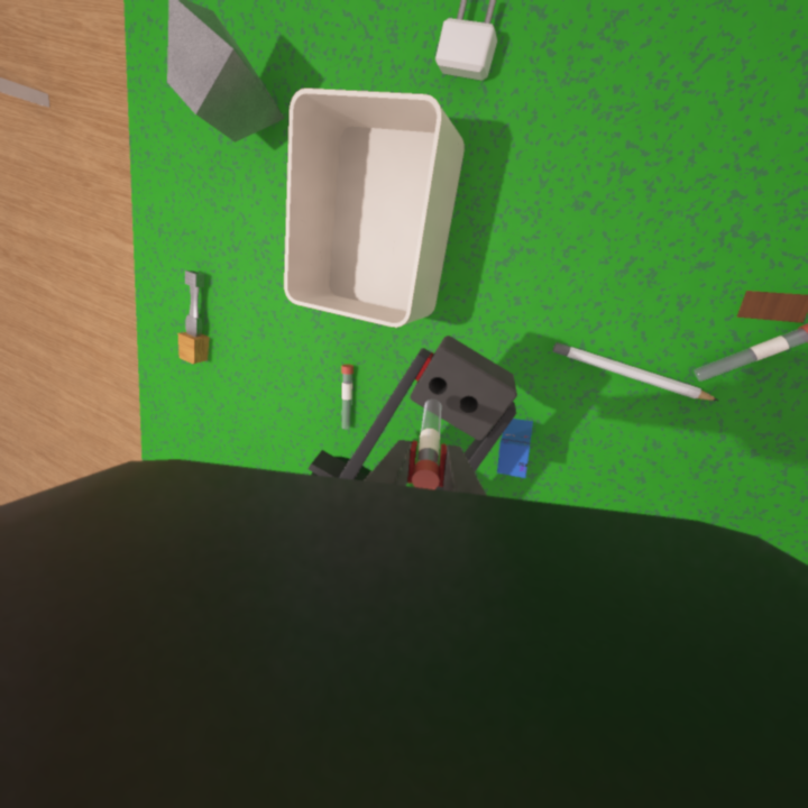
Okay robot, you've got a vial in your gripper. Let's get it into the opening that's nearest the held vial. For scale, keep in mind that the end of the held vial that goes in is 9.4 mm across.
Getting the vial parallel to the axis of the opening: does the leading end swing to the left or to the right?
Right

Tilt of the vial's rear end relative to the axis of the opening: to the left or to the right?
Right

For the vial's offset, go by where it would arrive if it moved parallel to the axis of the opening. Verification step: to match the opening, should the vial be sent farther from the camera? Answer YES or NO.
NO

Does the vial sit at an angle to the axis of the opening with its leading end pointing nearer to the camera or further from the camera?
Nearer

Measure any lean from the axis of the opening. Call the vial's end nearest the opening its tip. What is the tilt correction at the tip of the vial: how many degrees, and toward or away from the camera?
3.0° away from the camera
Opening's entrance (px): [437, 385]
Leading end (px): [433, 405]
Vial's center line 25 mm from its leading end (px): [430, 428]
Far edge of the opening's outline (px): [435, 394]
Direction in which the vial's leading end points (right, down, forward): [0.12, -0.47, 0.88]
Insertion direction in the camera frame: [0.20, -0.39, 0.90]
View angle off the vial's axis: 28.3°
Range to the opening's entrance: 22.2 cm
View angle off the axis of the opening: 21.7°
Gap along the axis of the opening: 12.4 mm
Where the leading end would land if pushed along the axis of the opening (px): [436, 397]
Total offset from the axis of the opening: 7.4 mm
